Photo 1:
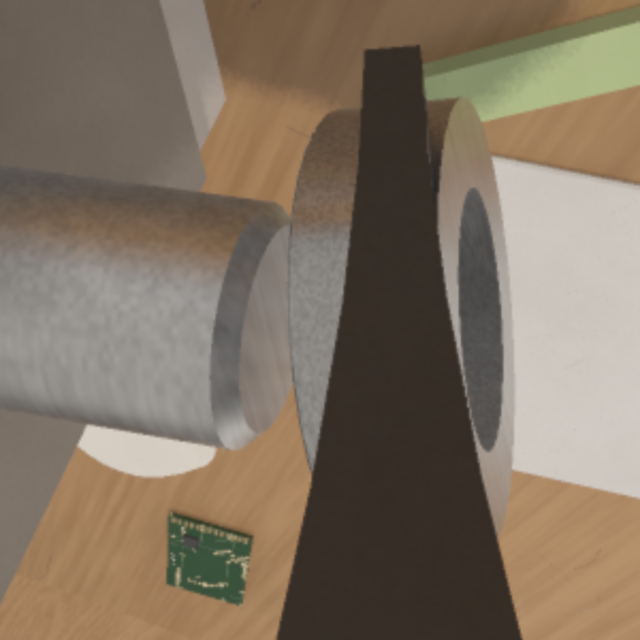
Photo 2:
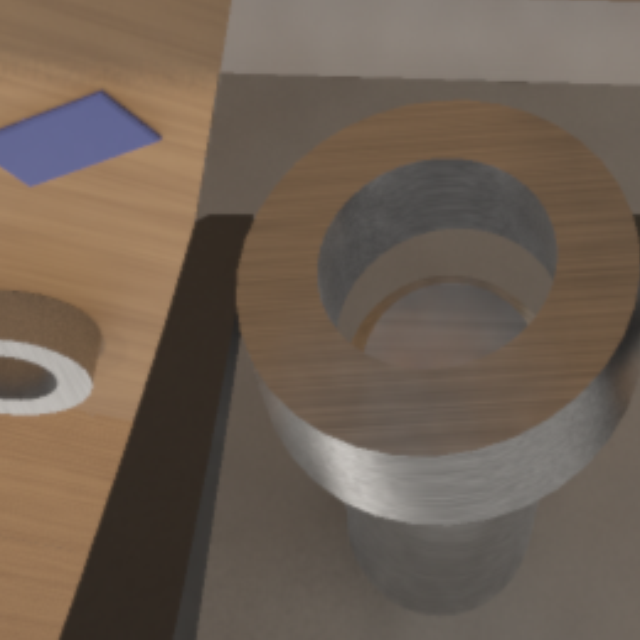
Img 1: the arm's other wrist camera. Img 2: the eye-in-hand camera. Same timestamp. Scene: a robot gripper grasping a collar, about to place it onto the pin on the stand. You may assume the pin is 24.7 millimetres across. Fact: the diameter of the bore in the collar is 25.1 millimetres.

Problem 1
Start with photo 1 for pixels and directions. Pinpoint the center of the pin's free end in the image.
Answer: (276, 328)

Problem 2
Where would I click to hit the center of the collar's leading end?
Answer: (357, 326)

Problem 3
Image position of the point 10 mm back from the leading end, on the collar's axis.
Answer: (458, 320)

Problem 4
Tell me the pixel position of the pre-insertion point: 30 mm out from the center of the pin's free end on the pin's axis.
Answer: (581, 376)

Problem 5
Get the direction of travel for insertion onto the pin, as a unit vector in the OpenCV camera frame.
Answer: [-0.97, -0.14, 0.17]

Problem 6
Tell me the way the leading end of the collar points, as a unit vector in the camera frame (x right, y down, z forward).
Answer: [-0.98, 0.06, 0.21]

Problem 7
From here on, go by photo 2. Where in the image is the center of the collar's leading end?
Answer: (450, 326)

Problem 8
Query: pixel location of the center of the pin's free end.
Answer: (453, 371)

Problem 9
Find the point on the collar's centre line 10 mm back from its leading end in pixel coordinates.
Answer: (439, 269)

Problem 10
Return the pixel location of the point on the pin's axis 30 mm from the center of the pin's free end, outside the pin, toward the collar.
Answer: (467, 233)

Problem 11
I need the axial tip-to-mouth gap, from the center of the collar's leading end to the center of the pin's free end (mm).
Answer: 8

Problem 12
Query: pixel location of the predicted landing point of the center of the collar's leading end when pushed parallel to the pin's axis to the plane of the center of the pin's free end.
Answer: (447, 359)

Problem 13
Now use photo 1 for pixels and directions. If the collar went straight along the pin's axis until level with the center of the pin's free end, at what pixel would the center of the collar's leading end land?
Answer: (279, 314)

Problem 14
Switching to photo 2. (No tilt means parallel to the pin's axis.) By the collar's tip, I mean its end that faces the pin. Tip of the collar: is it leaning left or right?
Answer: Right.

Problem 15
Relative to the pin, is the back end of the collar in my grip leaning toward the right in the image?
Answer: No

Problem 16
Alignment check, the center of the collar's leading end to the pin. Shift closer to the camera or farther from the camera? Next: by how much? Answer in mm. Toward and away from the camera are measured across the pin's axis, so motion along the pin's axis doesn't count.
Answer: 1 mm closer

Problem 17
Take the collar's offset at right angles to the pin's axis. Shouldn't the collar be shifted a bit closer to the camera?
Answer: Yes

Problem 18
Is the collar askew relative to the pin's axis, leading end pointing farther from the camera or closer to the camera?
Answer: Closer

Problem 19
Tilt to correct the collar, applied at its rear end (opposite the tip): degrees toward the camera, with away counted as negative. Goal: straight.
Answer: 7°

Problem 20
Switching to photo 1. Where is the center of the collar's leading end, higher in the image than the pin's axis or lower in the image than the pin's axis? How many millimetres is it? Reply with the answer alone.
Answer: 1 mm higher

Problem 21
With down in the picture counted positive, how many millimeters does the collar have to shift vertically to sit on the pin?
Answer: 1 mm
